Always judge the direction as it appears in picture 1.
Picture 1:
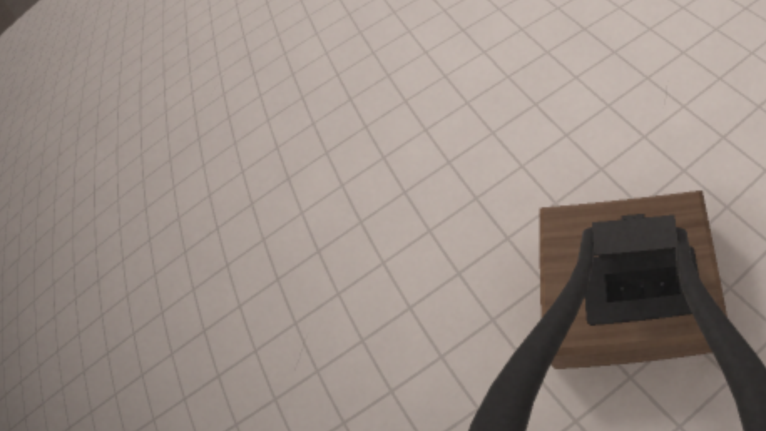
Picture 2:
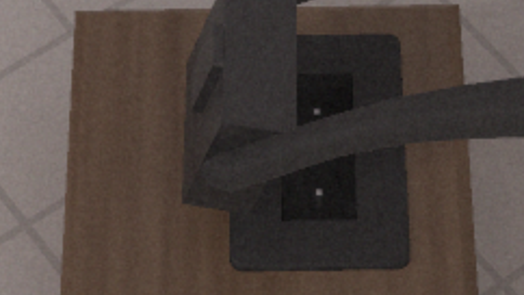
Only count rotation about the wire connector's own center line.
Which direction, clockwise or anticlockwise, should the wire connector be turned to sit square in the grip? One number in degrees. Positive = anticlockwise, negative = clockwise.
-6
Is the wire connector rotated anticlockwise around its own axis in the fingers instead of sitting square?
yes
